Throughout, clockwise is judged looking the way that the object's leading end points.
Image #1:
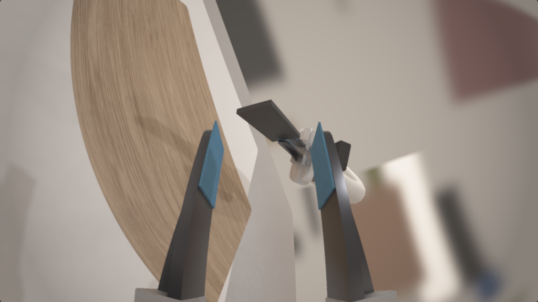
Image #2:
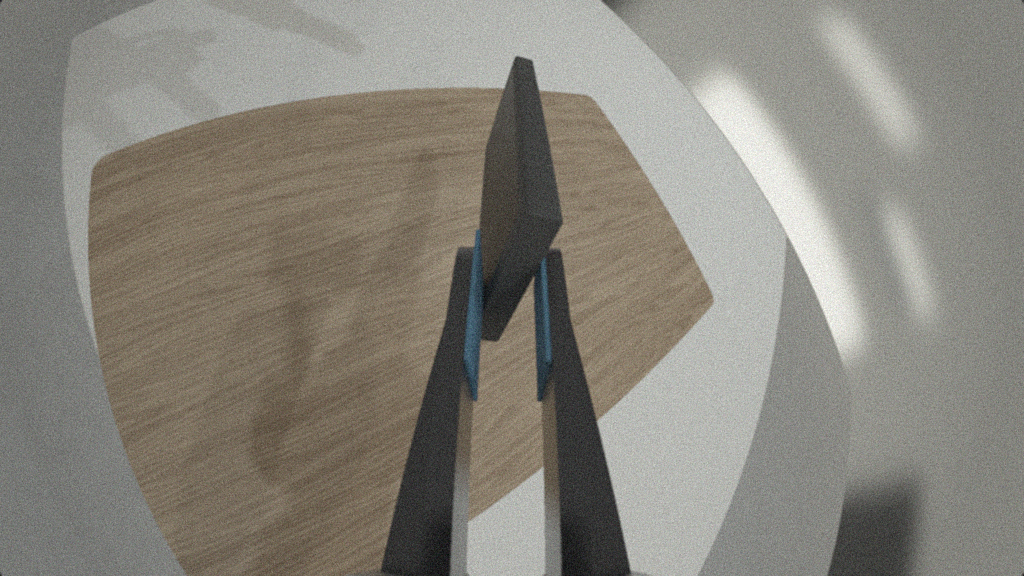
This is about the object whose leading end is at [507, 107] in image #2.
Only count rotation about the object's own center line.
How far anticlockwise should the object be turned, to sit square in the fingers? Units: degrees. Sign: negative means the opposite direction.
16

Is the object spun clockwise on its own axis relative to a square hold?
yes
